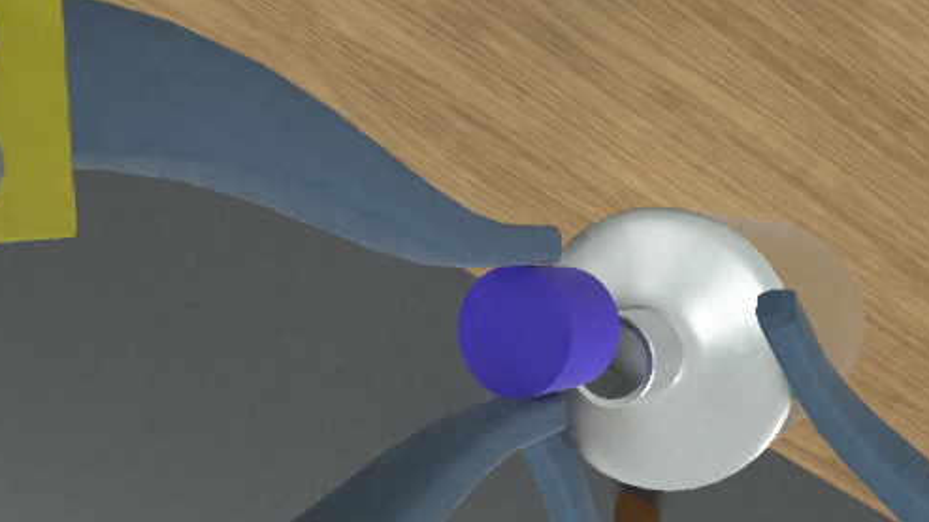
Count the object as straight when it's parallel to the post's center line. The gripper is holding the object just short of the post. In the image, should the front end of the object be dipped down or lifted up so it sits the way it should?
up
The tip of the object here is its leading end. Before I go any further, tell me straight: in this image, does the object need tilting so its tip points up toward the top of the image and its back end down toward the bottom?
Yes
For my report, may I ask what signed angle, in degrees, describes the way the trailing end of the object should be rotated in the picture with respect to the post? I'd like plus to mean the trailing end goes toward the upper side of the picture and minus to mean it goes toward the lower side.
-2°
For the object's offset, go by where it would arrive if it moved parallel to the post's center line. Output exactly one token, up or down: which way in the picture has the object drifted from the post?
up
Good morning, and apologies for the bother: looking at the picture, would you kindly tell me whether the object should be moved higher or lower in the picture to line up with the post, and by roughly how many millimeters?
Lower, by 7.7 mm
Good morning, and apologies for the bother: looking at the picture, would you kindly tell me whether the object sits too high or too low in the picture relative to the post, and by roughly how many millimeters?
Too high, by 7.7 mm
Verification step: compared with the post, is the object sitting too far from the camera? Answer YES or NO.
YES
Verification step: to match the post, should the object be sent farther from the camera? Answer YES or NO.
NO
